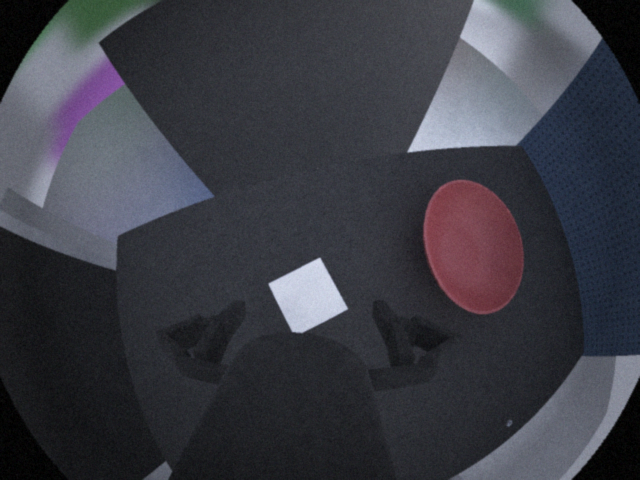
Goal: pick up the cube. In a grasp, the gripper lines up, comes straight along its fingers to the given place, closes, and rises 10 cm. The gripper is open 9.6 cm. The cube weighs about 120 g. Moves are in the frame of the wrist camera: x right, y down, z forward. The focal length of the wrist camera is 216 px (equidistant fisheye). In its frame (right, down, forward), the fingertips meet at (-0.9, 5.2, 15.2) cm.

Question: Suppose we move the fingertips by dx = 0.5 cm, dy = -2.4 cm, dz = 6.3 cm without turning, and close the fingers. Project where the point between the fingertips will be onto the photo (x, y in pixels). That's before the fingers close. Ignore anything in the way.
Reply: (316, 268)

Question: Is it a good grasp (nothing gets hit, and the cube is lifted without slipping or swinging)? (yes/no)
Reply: yes
